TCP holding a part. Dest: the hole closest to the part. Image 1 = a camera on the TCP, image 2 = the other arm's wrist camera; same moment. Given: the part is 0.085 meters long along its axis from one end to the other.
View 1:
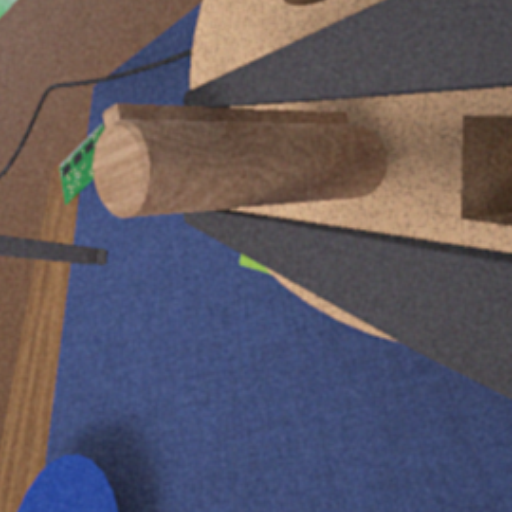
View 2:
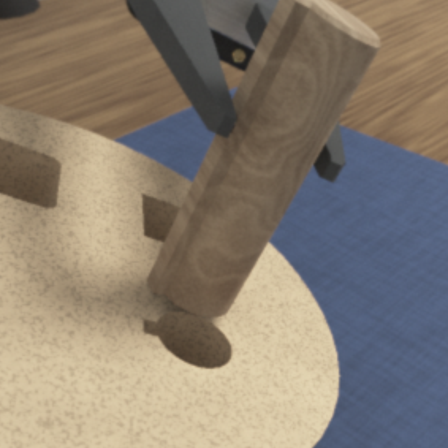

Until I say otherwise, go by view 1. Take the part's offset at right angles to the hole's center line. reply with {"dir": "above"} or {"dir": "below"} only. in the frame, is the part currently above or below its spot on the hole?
{"dir": "below"}
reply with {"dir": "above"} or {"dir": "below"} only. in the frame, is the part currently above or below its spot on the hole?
{"dir": "below"}
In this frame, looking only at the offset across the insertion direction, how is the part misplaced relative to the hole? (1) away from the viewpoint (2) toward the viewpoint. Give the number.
2
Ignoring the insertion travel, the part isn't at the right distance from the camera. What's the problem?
It's too close to the camera.
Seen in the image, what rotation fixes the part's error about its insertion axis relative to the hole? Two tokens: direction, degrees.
clockwise 17.2
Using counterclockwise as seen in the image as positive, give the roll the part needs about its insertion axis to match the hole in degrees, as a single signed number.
-17.2
